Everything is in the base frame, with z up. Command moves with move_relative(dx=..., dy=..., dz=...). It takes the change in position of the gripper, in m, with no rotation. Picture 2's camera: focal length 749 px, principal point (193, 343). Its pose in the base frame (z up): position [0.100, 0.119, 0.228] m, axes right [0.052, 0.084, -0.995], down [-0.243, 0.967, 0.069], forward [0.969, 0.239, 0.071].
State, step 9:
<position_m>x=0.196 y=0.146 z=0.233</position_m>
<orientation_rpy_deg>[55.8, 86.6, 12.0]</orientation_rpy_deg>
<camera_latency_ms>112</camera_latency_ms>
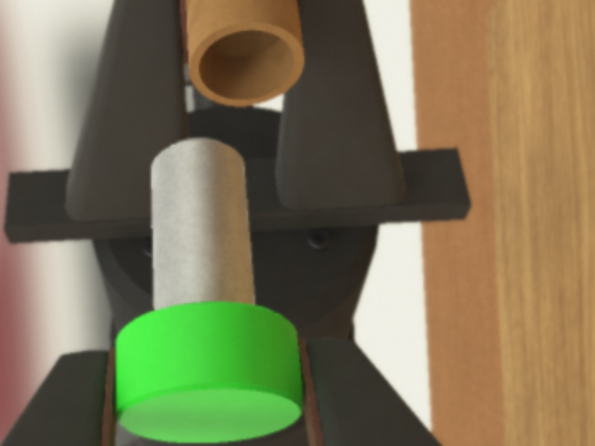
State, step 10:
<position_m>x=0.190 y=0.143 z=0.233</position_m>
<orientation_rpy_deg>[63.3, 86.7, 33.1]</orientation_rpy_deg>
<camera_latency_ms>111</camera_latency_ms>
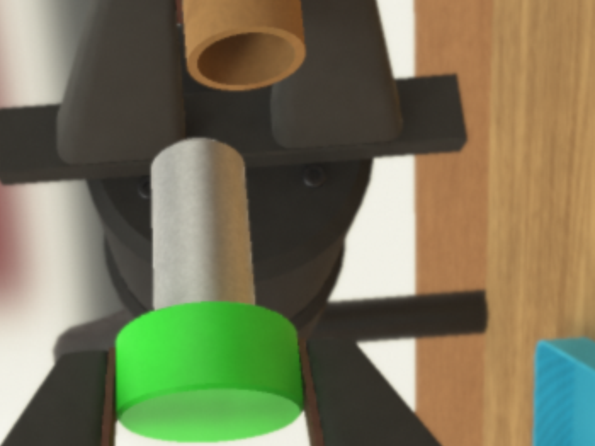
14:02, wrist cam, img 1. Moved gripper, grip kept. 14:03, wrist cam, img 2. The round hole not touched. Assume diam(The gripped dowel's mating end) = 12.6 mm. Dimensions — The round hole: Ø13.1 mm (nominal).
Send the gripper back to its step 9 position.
move_relative(dx=0.006, dy=0.003, dz=0.000)
